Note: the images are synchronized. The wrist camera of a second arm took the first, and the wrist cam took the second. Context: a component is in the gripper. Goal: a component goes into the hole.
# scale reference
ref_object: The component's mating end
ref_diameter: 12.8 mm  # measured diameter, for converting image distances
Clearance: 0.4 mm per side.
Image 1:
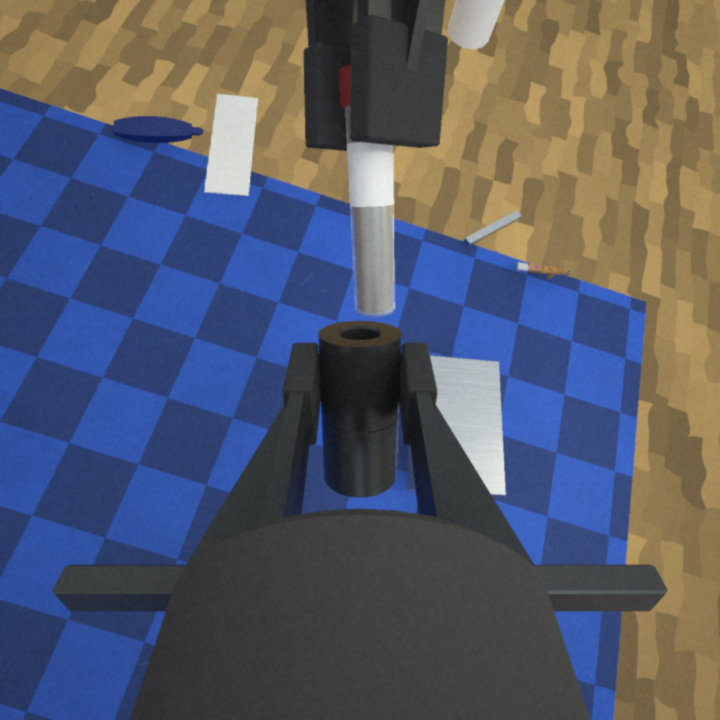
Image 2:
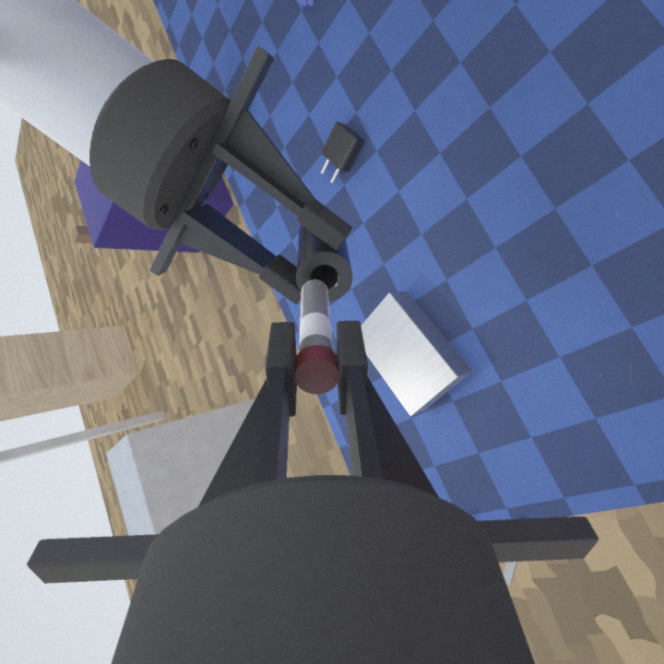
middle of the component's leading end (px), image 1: (375, 311)
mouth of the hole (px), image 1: (359, 332)
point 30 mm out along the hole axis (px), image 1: (359, 240)
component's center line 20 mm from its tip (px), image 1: (373, 248)
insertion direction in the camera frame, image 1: [0.00, 0.93, 0.37]
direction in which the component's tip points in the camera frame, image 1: [0.04, 0.92, 0.40]
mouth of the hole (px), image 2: (324, 278)
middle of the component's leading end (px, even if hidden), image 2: (314, 290)
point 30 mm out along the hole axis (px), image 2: (326, 310)
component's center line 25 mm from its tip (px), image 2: (315, 316)
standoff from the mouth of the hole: 8.1 mm
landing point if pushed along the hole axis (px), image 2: (314, 282)
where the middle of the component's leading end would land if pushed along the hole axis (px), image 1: (374, 335)

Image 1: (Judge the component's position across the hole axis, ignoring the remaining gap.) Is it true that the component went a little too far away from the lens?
No

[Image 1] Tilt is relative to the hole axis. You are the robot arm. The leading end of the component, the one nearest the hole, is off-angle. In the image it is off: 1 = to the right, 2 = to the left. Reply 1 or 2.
1
